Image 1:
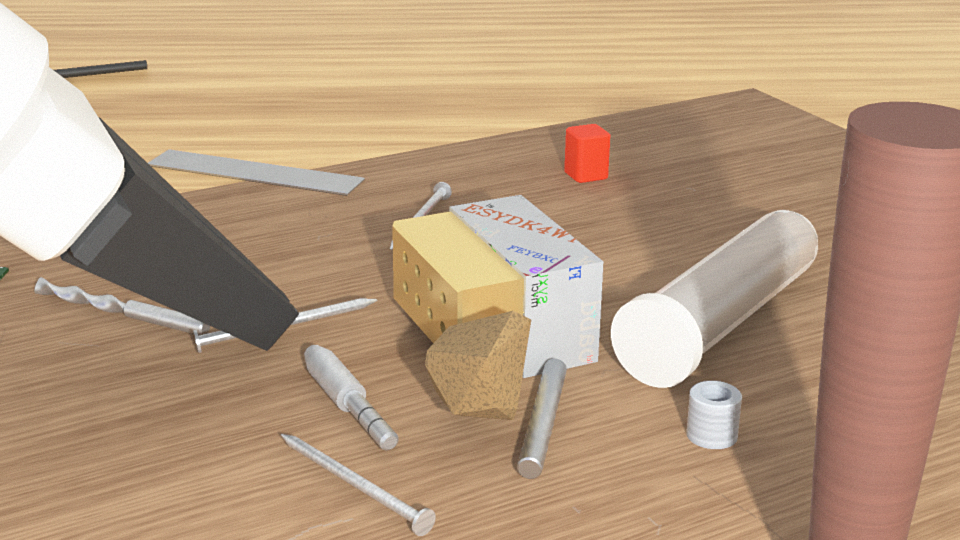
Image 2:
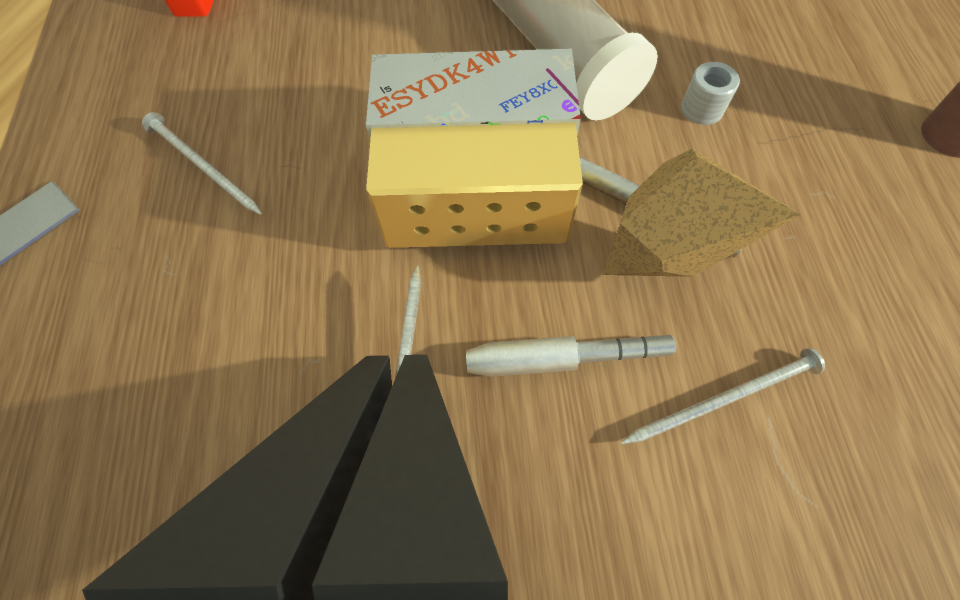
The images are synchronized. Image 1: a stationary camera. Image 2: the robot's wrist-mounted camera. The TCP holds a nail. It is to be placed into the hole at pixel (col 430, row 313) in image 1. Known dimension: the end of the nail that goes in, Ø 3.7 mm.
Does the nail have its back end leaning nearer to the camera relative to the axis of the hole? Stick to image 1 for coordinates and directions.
no
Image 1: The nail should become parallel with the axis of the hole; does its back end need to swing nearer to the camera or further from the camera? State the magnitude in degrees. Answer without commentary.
nearer, 9°
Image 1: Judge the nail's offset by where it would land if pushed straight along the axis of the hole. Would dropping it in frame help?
Yes
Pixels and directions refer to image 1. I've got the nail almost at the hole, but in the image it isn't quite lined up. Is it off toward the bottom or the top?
top
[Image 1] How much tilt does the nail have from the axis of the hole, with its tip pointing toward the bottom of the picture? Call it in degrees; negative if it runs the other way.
-2
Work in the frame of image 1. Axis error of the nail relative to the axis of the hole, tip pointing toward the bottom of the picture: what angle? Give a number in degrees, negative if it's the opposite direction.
-2
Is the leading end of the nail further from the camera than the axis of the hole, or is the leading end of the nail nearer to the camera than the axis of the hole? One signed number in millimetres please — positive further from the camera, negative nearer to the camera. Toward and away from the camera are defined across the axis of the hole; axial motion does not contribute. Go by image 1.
23
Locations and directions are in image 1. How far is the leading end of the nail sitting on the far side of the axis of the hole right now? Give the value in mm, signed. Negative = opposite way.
23
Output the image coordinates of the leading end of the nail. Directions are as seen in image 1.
[377, 300]
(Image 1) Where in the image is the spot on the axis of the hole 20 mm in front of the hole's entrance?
[375, 324]
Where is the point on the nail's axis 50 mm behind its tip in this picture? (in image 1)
[237, 332]
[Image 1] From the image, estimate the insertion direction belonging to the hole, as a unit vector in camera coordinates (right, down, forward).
[0.91, -0.17, 0.38]
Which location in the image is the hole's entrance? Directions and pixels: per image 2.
[494, 228]
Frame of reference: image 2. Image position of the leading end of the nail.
[417, 265]
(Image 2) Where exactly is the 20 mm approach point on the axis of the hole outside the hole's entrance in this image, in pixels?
[496, 286]
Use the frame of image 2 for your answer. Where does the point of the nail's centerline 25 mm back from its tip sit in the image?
[406, 344]
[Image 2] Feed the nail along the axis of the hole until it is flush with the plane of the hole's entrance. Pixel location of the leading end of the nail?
[418, 237]
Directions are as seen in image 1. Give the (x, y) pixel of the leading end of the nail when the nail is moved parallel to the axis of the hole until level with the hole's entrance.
[404, 294]
